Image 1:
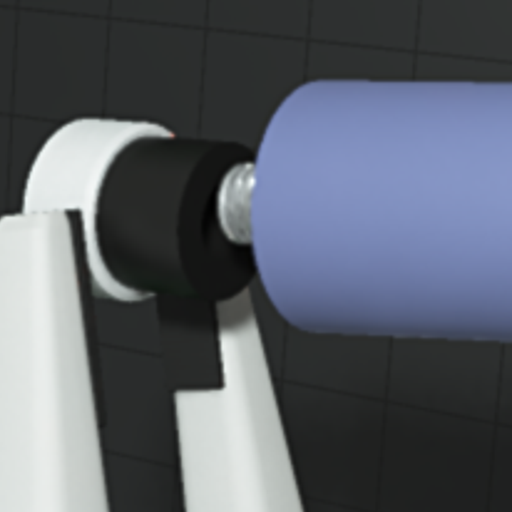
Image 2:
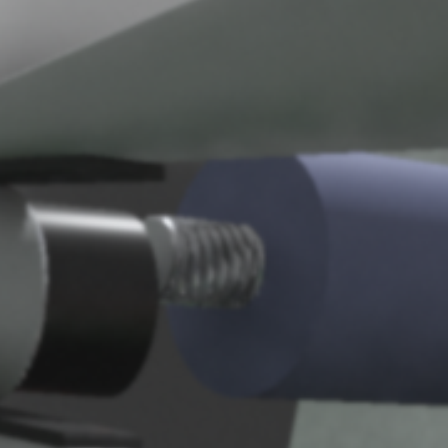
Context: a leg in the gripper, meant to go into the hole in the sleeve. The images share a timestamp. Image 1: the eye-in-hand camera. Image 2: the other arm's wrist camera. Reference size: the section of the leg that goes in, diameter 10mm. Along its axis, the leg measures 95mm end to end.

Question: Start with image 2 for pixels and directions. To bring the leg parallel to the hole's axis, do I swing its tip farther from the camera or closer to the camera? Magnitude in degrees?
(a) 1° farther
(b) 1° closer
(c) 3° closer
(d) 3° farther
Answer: d
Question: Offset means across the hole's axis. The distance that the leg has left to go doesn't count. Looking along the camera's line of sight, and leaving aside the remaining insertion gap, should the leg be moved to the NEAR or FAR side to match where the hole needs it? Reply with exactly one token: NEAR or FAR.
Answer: NEAR
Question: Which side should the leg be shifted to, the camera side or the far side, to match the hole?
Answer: The camera side, 3.3 mm.
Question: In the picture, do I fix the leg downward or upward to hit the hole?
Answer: Fix it downward in the picture.
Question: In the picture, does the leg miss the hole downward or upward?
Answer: It misses upward in the picture.
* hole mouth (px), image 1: (226, 221)
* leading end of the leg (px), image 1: (240, 203)
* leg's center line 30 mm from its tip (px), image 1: (458, 210)
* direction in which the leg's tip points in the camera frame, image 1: [-0.88, -0.01, 0.48]
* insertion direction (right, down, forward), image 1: [-0.88, -0.07, 0.47]
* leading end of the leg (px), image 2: (149, 258)
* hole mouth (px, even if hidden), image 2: (110, 304)
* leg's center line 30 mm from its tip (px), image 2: (373, 280)
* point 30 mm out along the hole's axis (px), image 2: (352, 325)
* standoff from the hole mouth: 6.0 mm
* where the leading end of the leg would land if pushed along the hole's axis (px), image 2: (100, 253)
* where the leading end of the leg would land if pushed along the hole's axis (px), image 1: (200, 199)
